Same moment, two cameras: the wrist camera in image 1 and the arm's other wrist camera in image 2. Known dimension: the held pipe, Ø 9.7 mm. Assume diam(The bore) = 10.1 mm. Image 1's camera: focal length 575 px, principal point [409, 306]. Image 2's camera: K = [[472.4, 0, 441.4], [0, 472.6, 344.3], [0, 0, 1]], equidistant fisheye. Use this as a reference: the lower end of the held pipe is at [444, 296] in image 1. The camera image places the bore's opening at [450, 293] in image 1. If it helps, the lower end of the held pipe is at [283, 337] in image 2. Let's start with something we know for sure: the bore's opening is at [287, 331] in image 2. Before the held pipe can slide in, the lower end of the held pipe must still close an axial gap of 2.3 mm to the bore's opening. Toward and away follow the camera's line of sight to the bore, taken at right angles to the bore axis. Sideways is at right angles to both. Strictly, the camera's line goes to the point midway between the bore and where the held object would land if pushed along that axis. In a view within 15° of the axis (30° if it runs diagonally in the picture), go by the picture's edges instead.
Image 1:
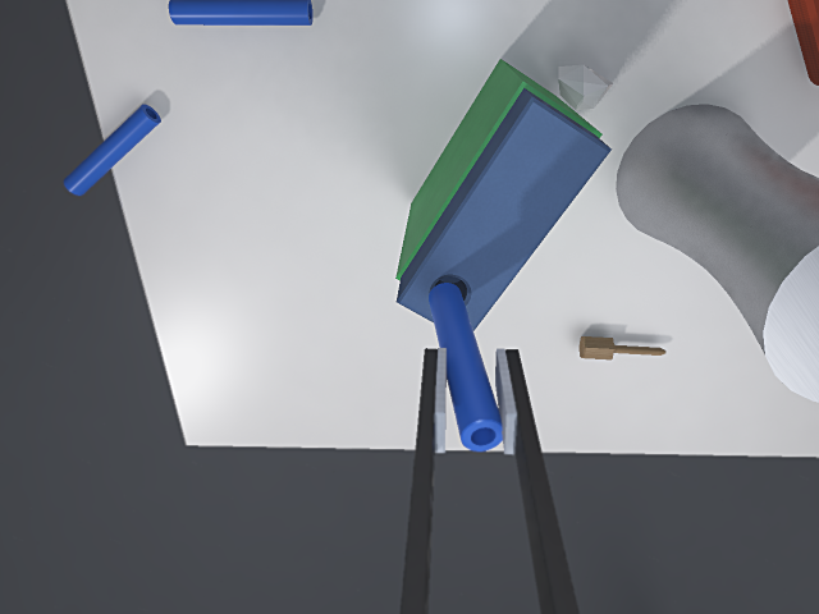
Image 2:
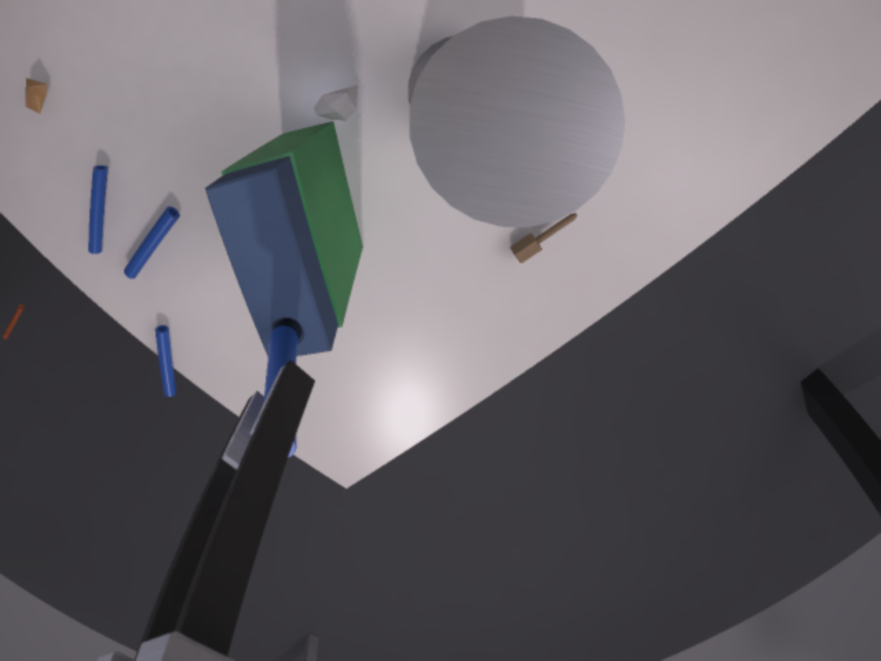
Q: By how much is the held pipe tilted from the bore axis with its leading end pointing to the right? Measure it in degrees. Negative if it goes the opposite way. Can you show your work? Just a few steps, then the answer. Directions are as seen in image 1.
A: Leading end at [444, 296]
50 mm back along its center line: [478, 420]
If it were straight, that would be at [442, 400]
The difference has a component of 37.0 px to the right
At about 4.64 px/mm, that's 37.0 / 4.64 = 8.0 mm
Its rear end leans asin(8.0 / 50) = 9° that way, so its leading end points to the left
=> -9
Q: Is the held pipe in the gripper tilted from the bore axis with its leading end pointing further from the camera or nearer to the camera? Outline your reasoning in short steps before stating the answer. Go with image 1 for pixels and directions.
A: Leading end at [444, 296]
50 mm back along its center line: [478, 420]
If it were straight, that would be at [442, 400]
The difference has a component of 22.2 px further from the camera
At about 3.72 px/mm, that's 22.2 / 3.72 = 6.0 mm
Its rear end leans asin(6.0 / 50) = 7° that way, so its leading end points nearer to the camera
=> Nearer
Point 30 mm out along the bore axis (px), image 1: [450, 346]
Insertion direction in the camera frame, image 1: [0.06, -0.46, 0.89]
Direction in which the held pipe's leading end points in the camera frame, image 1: [-0.10, -0.56, 0.82]
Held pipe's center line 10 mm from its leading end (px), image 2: [282, 353]
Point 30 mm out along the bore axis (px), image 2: [266, 384]
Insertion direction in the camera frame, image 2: [-0.04, -0.56, 0.83]
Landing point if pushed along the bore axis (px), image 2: [285, 334]
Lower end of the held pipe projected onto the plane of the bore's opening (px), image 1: [445, 293]
